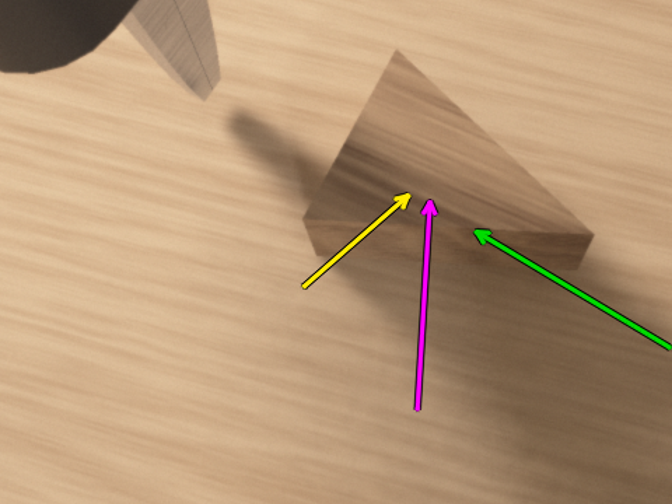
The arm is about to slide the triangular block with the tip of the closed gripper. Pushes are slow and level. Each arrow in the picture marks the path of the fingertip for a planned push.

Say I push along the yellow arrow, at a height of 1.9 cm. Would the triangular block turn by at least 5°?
Yes
